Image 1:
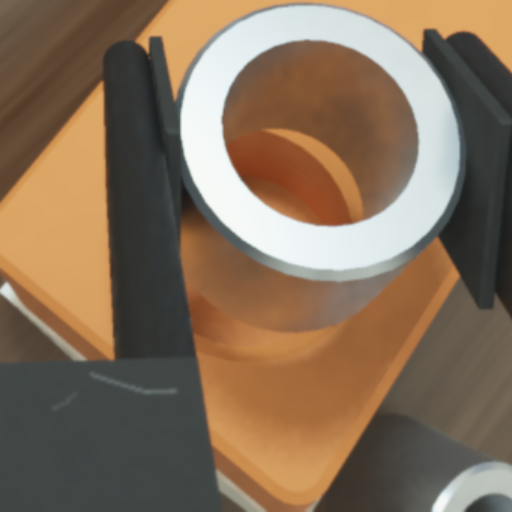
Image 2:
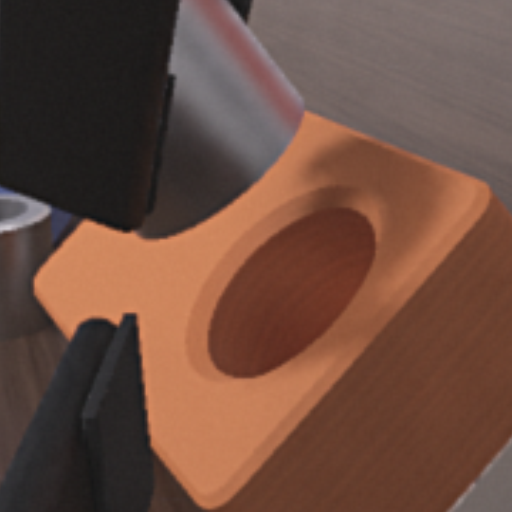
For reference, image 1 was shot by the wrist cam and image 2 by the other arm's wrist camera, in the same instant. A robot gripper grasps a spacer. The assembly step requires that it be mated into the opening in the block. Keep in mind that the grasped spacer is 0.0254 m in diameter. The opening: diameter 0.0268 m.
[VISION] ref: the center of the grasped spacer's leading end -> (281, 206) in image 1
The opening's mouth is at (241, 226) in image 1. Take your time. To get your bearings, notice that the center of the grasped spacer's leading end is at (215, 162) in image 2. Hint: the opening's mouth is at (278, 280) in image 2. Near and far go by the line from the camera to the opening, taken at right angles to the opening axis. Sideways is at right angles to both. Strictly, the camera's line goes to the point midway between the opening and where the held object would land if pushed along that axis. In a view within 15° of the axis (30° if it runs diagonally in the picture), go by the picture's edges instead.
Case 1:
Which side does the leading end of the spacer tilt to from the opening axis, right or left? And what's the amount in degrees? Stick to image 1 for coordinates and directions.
6° left
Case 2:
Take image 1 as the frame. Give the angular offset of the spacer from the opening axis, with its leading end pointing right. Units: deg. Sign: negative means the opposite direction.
-6
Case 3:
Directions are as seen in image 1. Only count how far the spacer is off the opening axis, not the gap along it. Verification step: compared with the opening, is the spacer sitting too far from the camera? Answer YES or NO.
NO
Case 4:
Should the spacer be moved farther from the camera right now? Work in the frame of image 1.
Yes
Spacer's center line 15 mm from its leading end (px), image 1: (304, 159)
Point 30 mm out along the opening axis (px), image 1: (245, 137)
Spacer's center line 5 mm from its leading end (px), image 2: (190, 131)
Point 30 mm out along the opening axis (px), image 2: (116, 119)
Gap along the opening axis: 17.2 mm
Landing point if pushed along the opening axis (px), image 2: (303, 252)
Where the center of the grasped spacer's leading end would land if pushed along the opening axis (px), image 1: (274, 250)
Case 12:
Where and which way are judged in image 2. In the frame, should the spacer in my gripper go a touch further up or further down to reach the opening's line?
down
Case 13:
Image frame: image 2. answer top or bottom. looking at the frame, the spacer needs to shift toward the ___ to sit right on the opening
bottom
